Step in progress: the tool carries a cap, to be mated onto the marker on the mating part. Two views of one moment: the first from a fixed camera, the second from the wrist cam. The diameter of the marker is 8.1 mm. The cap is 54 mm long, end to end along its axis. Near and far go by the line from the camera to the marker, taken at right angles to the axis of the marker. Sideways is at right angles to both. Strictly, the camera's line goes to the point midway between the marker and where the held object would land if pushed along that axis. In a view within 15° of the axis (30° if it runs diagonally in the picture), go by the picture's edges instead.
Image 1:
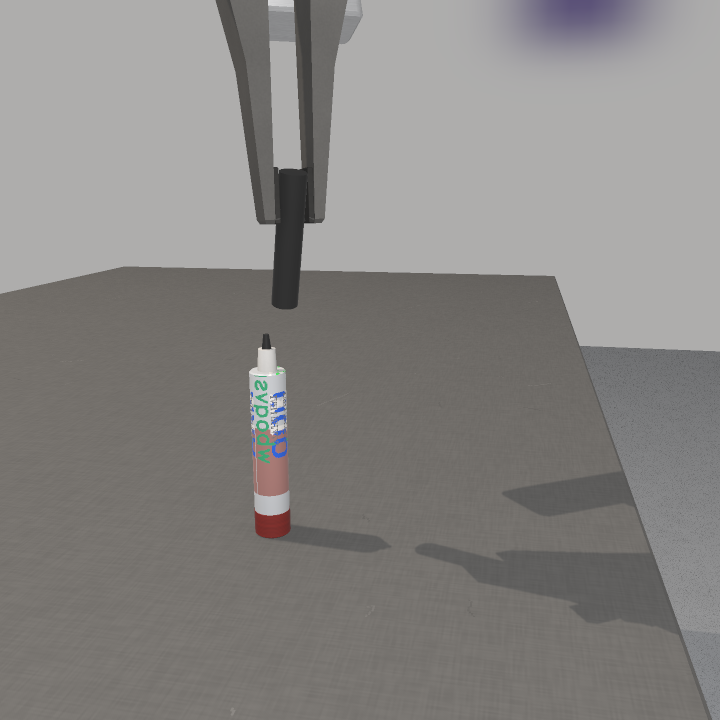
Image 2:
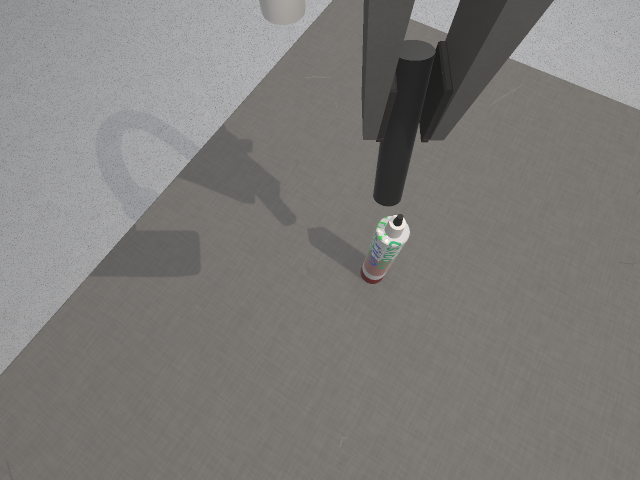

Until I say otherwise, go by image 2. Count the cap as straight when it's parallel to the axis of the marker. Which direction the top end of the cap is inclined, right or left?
It is inclined to the left.
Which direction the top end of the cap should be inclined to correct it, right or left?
It should be inclined to the right.
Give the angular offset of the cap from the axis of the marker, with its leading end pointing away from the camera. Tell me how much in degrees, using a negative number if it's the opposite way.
-12
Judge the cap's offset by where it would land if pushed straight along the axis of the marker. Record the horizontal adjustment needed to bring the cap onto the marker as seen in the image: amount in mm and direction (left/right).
8.0 mm right
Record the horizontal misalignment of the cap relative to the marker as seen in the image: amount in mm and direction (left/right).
8.0 mm left
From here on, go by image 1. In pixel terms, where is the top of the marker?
[266, 334]
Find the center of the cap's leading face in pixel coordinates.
[284, 304]
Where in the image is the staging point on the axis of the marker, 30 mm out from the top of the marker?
[263, 261]
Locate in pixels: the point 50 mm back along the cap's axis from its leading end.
[292, 183]
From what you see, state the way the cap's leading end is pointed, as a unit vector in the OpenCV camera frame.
[-0.11, 0.89, 0.45]
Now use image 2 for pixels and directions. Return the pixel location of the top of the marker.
[400, 216]
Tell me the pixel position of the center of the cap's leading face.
[387, 196]
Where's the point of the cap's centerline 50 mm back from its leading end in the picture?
[410, 67]
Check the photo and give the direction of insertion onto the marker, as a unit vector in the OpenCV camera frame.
[0.01, 0.36, 0.93]
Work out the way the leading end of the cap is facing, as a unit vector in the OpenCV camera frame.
[0.04, 0.58, 0.81]
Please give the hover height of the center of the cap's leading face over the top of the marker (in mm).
12.5 mm
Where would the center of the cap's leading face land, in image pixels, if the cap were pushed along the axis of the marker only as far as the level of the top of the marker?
[382, 210]
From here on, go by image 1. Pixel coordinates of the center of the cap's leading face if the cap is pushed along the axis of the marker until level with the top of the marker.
[285, 334]
